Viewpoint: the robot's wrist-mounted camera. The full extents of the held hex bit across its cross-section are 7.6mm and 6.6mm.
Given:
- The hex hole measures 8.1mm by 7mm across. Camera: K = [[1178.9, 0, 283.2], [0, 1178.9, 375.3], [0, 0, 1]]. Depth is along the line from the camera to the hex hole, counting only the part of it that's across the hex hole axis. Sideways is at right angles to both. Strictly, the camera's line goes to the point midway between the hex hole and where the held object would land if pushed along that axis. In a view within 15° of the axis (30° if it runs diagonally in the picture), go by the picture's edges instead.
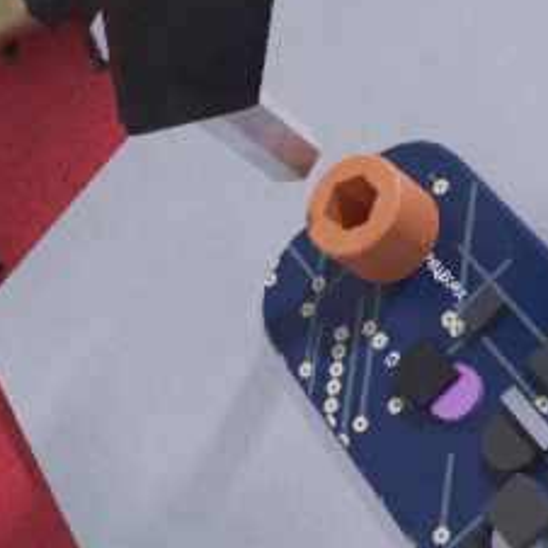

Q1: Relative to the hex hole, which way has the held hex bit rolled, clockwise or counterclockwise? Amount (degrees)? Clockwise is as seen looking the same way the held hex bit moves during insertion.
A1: 13 degrees clockwise

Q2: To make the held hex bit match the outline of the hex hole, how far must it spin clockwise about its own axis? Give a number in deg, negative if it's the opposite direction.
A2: -13

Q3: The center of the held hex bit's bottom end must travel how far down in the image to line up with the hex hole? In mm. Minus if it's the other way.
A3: 1

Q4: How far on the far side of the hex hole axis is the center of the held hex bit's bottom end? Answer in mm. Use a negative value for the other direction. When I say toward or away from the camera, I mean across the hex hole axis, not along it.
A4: 7

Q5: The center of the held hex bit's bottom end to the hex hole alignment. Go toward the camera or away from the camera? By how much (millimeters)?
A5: 7 mm toward

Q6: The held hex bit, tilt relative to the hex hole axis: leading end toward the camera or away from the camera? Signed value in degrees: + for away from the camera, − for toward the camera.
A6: 9
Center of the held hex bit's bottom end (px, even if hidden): (295, 157)
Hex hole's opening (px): (350, 203)
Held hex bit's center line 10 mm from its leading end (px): (255, 126)
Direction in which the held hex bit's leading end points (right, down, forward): [0.47, 0.20, 0.86]
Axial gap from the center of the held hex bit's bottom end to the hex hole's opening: 6 mm
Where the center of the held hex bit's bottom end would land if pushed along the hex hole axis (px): (321, 176)
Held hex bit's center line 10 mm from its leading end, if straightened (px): (247, 121)
